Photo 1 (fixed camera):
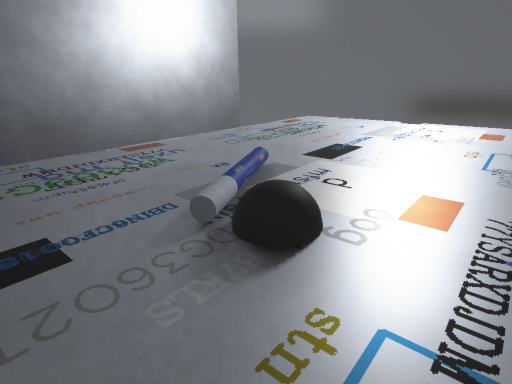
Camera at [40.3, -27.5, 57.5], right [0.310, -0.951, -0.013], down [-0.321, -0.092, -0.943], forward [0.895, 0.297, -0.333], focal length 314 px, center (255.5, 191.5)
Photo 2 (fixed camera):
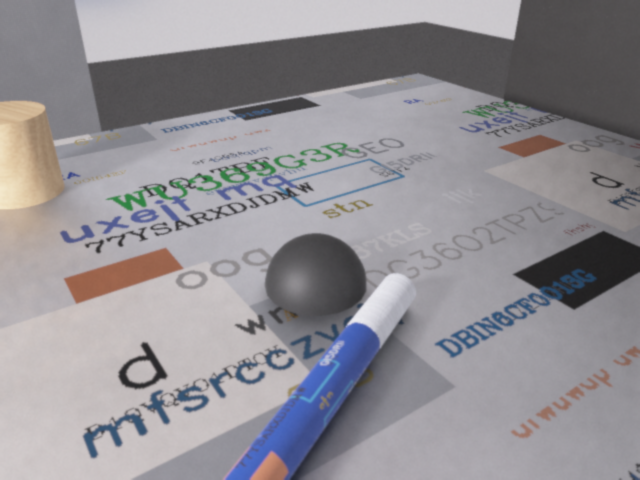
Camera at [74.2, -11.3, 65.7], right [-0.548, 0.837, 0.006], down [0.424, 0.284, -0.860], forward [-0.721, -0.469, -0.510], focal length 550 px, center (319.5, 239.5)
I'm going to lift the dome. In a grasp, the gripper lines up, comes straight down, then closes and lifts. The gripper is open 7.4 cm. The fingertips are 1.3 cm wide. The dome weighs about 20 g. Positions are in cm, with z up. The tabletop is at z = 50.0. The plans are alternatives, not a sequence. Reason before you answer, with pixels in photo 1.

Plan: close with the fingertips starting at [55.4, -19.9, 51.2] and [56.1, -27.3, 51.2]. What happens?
Open fingertips: [213, 199] and [347, 209]
Their height above the table: 1.2 cm
Way in: a finger hits the marker at [212, 190].
Answer: A finger hits the marker on the way in.

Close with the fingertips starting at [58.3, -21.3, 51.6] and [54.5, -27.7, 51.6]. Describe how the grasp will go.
Open fingertips: [252, 180] and [355, 215]
Their height above the table: 1.6 cm
Way in: clear.
The fingers overlap it by 0.9 cm from their tips.
They meet a corner or a slope.
That's too steep for friction to hold.
Answer: It slips out of the fingers as they lift.
